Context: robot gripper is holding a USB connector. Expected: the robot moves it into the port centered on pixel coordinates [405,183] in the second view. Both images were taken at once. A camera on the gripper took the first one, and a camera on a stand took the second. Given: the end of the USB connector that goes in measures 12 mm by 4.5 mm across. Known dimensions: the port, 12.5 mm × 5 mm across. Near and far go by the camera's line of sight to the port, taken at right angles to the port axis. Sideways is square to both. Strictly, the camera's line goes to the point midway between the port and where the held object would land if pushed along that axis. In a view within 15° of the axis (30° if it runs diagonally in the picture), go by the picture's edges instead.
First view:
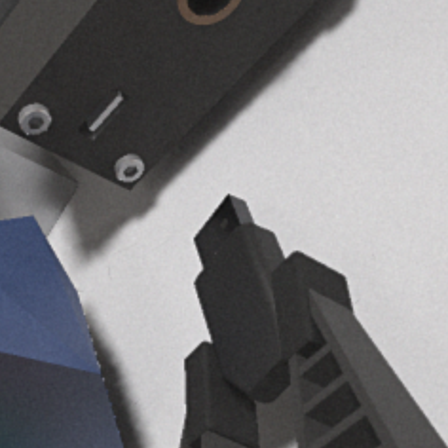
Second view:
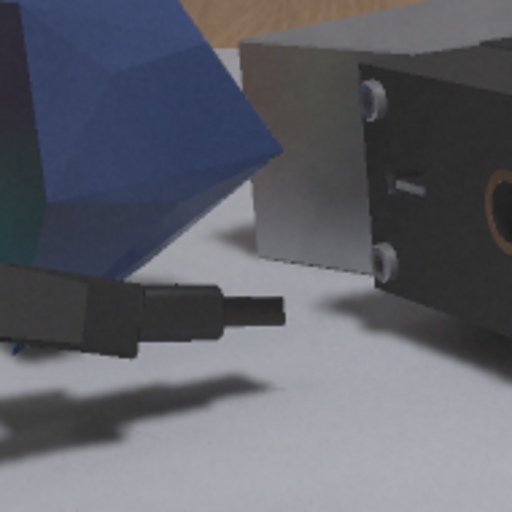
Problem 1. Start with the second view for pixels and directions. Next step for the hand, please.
Swing the USB connector's rear end 9° down in the image and 5° away from the camera, pivoting on its leading end. Roll it 9° clockwise, as seen from its rear end. Shift the USB connector 16 mm up in the image and 3 mm away from the camera. Then guide it straight in.
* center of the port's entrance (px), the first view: [103, 114]
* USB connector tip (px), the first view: [218, 219]
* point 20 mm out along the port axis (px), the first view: [127, 179]
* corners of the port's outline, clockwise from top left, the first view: [114, 87], [131, 97], [93, 140], [76, 131]
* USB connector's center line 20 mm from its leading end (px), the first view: [243, 287]
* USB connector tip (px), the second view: [266, 310]
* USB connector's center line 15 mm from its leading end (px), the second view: [182, 312]
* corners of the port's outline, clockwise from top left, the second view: [386, 163], [423, 173], [425, 203], [388, 192]
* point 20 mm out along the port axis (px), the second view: [298, 202]
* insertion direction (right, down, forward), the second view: [0.85, -0.26, 0.46]
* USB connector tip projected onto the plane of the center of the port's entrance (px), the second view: [432, 277]
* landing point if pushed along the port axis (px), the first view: [174, 118]

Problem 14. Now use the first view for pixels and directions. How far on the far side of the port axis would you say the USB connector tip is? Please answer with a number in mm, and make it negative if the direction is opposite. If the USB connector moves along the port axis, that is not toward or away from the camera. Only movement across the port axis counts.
9

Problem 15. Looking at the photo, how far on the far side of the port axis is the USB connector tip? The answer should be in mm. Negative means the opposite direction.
9
